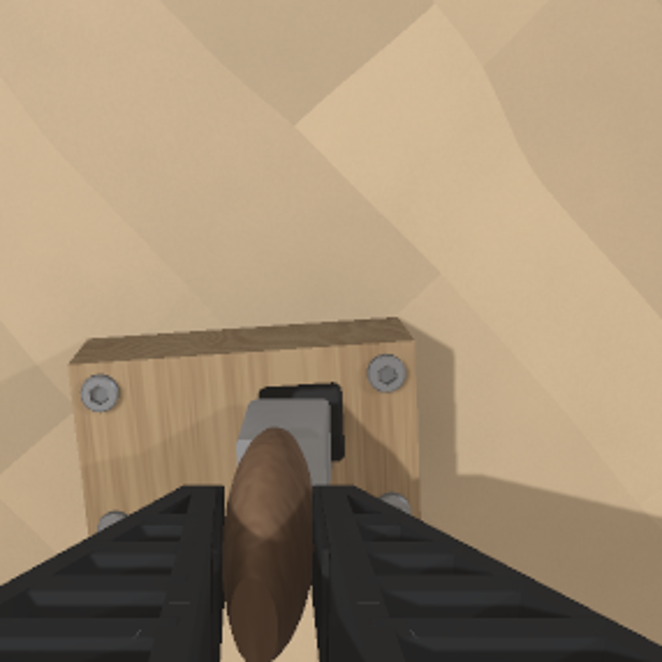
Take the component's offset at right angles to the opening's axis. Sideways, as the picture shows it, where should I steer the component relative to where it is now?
Further right
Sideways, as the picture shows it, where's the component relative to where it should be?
Too far left
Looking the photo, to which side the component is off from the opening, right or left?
Left
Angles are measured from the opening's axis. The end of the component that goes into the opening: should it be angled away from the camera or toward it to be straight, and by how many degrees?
Away from the camera, 6°
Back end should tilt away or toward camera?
toward
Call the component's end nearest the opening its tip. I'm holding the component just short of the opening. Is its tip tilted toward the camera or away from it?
Toward the camera.
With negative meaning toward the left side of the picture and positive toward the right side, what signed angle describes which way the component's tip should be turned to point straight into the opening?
-8°
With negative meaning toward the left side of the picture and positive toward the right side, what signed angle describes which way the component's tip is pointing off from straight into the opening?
+8°
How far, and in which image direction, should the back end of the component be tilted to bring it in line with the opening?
8° to the right
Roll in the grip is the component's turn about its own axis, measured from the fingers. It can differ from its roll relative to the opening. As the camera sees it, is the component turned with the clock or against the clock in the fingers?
against
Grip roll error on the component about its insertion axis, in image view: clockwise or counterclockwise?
counterclockwise
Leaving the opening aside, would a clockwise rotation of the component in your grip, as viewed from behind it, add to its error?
No
